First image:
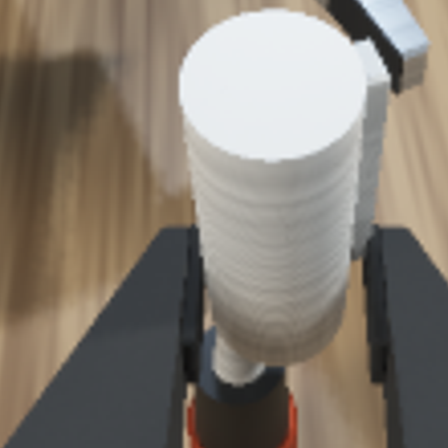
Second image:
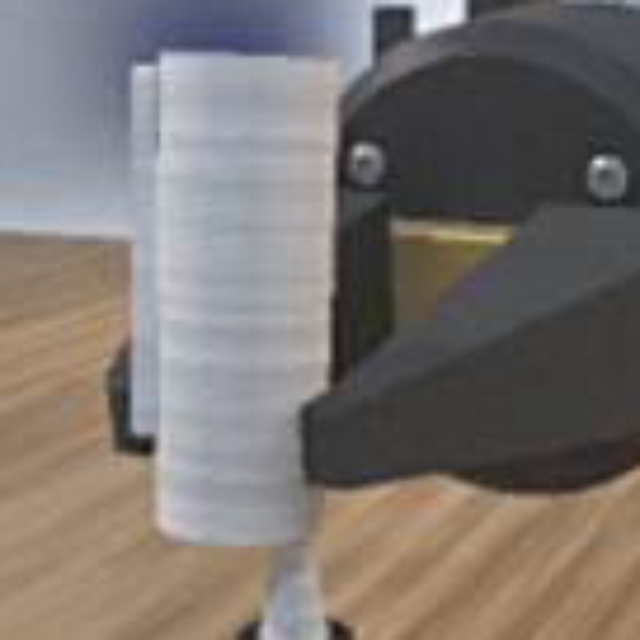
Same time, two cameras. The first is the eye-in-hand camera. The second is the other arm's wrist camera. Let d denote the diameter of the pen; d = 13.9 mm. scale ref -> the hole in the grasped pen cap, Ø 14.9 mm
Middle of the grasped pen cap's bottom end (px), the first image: (277, 301)
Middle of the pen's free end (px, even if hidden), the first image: (236, 316)
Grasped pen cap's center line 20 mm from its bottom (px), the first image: (275, 222)
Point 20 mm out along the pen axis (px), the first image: (231, 224)
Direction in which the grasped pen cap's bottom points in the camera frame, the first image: [0.00, 0.64, 0.77]
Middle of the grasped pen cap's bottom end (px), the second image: (240, 525)
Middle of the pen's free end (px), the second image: (290, 536)
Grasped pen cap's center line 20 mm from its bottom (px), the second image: (243, 330)
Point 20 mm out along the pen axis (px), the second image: (283, 344)
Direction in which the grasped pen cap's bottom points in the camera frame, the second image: [-0.04, 0.97, 0.25]
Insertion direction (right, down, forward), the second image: [0.02, 0.94, 0.33]
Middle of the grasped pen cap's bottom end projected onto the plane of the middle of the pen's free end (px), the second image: (240, 533)
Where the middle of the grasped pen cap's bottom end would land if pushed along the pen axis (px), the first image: (277, 305)
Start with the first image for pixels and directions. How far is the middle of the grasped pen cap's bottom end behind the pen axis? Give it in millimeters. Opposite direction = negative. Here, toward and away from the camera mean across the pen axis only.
1.3
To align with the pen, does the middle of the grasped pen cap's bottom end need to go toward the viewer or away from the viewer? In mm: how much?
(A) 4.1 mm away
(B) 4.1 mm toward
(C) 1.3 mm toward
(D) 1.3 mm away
C
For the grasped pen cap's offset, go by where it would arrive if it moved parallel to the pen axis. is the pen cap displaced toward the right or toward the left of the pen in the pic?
toward the right
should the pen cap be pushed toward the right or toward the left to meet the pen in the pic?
toward the left
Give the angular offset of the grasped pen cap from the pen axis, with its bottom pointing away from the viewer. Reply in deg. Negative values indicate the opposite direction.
5.5
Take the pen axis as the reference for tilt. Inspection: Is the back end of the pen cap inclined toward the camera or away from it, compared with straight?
The back end is inclined 5.5° toward the camera.
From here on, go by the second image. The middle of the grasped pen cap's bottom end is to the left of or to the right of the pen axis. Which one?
Left
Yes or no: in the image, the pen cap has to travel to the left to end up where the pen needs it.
No
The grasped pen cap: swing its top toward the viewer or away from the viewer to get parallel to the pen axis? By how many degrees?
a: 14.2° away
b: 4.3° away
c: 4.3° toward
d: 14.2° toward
c
